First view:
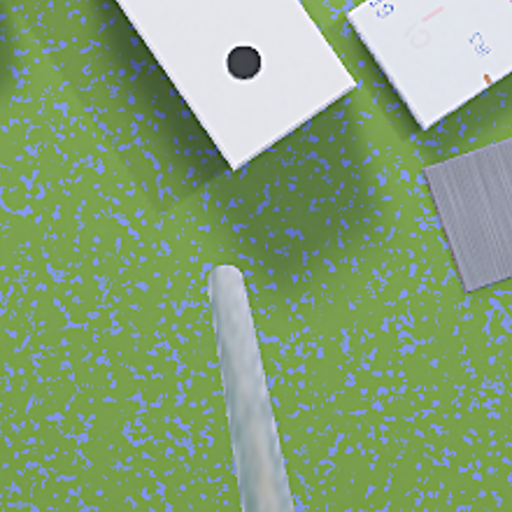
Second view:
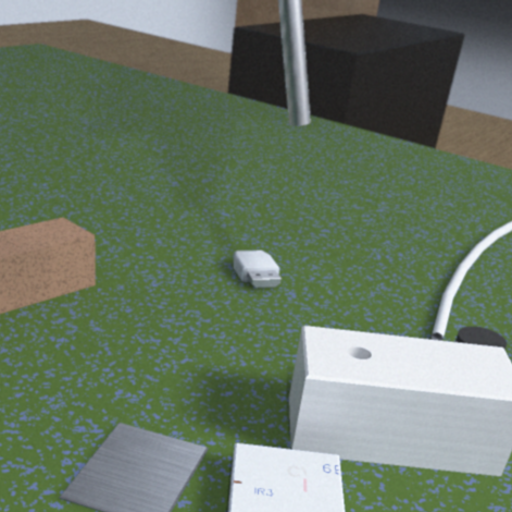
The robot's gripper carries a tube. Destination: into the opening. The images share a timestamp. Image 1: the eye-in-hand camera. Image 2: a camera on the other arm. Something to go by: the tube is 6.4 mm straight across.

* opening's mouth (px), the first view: (244, 63)
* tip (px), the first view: (225, 281)
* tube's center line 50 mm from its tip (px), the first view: (252, 425)
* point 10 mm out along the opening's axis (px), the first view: (243, 63)
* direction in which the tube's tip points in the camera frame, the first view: [-0.09, -0.19, 0.98]
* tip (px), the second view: (299, 123)
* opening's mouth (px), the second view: (359, 353)
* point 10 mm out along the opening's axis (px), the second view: (365, 326)
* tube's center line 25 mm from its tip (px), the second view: (292, 31)
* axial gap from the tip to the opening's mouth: 63.5 mm
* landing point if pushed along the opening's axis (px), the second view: (272, 309)
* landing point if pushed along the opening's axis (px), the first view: (229, 232)
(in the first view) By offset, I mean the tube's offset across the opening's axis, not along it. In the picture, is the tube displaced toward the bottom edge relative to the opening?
Yes
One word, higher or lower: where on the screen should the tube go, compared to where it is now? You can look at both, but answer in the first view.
higher
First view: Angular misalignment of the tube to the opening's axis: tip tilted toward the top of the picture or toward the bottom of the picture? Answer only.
up
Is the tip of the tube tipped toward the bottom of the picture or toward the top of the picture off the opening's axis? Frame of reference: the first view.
up
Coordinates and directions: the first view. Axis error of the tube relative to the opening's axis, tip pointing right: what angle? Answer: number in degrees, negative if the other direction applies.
-5
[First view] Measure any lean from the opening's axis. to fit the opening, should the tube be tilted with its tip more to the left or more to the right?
right
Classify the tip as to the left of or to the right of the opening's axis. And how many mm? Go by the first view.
left, 3.1 mm
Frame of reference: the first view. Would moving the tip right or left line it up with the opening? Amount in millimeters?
right, 3.1 mm
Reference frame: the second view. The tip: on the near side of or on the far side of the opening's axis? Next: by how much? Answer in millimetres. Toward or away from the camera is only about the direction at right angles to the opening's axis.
far side, 19.7 mm
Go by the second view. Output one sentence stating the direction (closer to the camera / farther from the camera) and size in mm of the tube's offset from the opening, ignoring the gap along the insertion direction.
The tube is 19.7 mm farther from the camera.
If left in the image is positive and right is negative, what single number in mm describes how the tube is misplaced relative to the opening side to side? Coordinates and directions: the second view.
+32.1 mm
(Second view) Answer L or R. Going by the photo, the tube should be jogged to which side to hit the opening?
R
